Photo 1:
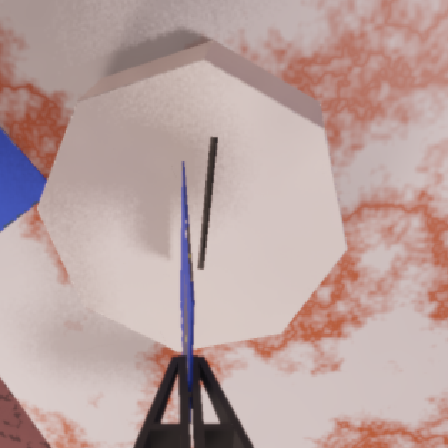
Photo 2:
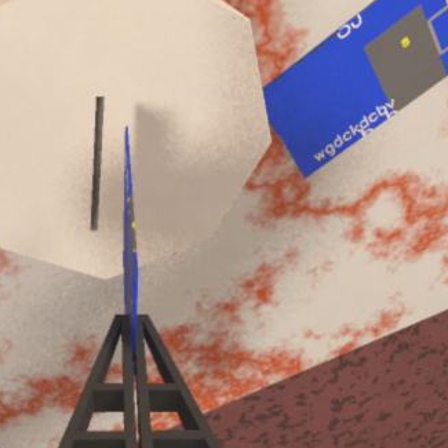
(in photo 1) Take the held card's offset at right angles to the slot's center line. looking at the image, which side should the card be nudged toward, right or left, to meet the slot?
right

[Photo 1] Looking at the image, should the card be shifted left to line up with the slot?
No

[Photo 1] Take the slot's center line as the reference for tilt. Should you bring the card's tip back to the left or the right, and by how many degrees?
The right, 9.4°

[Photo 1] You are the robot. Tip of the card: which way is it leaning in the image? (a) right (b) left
b

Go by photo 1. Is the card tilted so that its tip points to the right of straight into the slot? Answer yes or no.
no

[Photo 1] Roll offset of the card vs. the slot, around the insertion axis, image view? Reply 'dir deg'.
ccw 3.2
